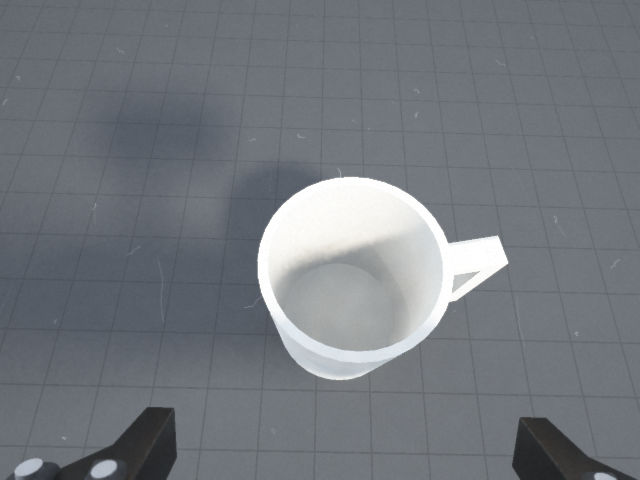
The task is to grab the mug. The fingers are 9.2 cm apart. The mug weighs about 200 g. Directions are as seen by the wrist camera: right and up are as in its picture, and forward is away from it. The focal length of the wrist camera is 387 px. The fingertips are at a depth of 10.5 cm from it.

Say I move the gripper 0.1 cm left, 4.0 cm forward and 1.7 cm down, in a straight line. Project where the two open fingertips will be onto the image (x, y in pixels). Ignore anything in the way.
(213, 425) and (459, 432)

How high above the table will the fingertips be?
6.3 cm

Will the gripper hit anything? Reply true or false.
false

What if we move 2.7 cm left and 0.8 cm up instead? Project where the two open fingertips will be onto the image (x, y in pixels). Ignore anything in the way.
(76, 402) and (416, 411)

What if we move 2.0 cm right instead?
(249, 433) and (588, 442)

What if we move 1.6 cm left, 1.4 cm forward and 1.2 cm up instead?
(140, 369) and (440, 378)

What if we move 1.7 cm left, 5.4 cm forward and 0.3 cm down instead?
(183, 375) and (408, 382)
